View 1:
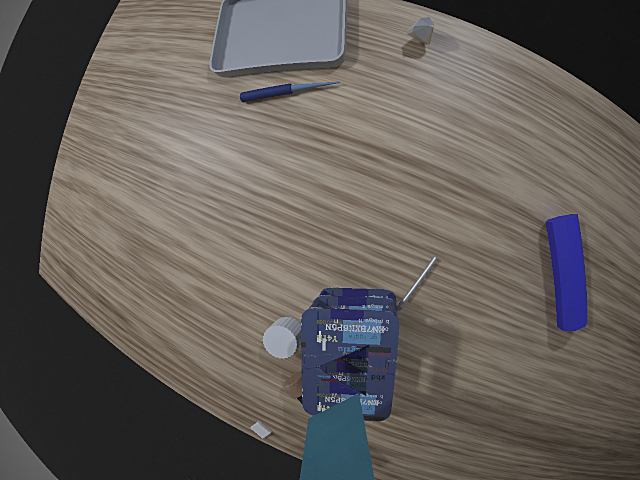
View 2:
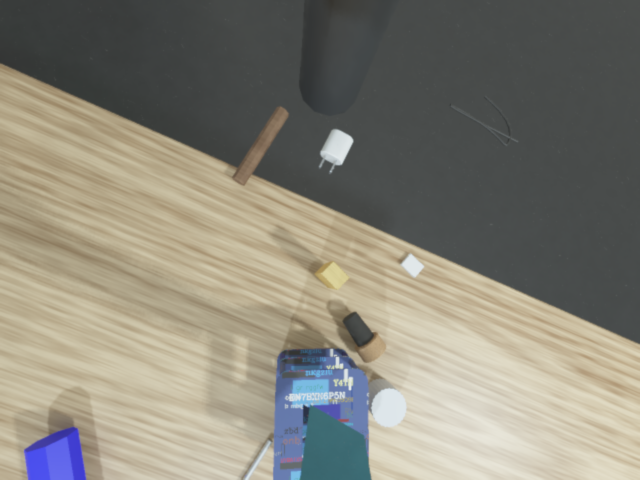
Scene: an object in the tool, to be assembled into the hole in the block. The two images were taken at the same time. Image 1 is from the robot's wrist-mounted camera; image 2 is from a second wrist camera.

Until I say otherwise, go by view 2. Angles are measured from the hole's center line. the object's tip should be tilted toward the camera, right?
no
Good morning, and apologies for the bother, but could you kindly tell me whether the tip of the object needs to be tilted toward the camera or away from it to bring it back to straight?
Away
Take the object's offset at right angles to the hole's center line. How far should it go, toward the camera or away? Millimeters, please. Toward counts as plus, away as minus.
-18 mm
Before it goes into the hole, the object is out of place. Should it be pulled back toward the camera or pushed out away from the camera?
Pushed out
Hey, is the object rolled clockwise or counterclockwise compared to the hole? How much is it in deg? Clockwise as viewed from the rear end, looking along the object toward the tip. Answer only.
2° counterclockwise
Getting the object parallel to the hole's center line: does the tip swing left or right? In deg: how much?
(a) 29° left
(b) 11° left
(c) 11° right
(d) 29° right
b
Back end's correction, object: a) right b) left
a
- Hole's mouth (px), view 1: (350, 371)
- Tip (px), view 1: (341, 417)
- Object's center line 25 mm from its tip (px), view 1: (342, 437)
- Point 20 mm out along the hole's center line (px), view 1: (346, 383)
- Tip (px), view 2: (328, 435)
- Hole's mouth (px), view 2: (319, 435)
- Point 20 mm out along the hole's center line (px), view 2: (323, 450)
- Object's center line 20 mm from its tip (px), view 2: (328, 456)
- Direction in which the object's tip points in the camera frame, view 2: [0.04, 0.03, 1.00]
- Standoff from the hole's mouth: 38 mm
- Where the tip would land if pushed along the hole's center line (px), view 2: (321, 409)
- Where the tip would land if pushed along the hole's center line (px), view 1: (348, 390)
